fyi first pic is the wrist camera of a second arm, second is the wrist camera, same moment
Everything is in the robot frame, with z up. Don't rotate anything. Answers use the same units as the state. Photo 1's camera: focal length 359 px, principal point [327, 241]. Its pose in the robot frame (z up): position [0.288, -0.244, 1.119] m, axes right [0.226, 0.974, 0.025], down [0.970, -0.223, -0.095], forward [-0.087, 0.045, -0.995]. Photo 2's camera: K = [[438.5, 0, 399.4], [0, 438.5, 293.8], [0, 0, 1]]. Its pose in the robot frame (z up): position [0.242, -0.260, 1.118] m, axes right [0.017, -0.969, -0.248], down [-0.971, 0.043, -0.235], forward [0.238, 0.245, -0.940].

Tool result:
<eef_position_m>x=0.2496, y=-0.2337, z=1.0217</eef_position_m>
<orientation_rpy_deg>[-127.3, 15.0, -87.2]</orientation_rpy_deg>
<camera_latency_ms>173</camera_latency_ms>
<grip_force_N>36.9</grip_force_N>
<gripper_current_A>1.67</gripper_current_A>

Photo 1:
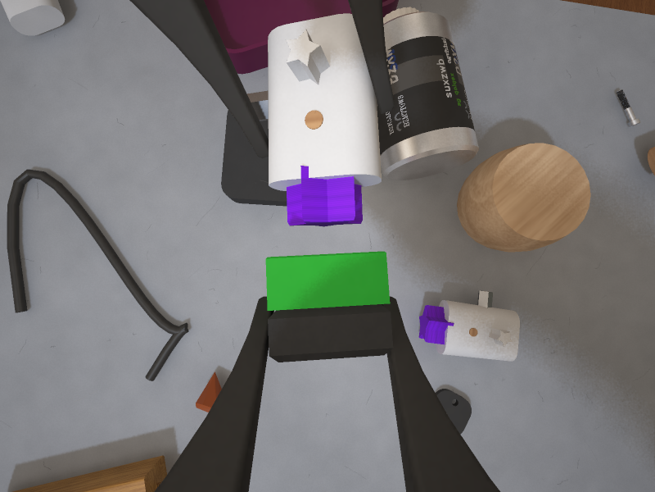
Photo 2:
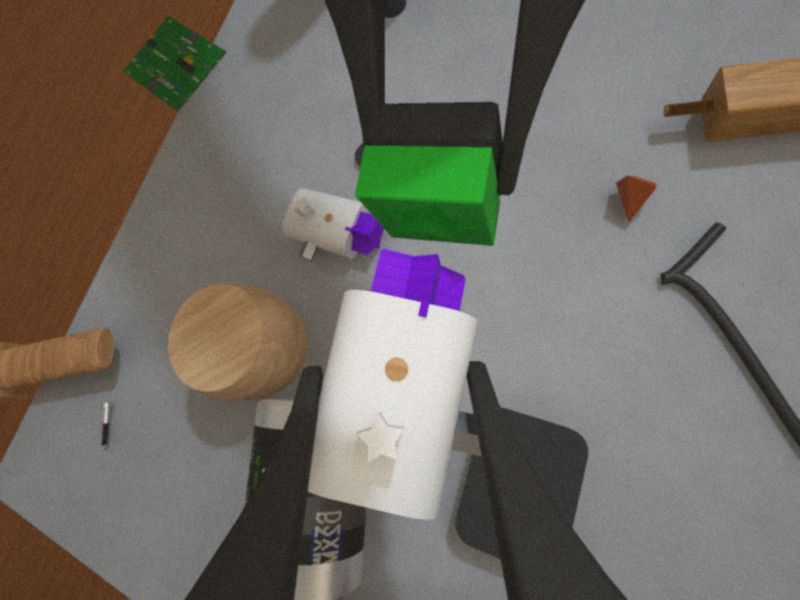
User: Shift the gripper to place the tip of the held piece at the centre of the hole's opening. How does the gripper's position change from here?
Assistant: x=0.0093, y=-0.0029, z=0.0029

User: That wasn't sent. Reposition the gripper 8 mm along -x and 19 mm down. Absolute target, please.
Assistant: x=0.2416, y=-0.2337, z=1.0027
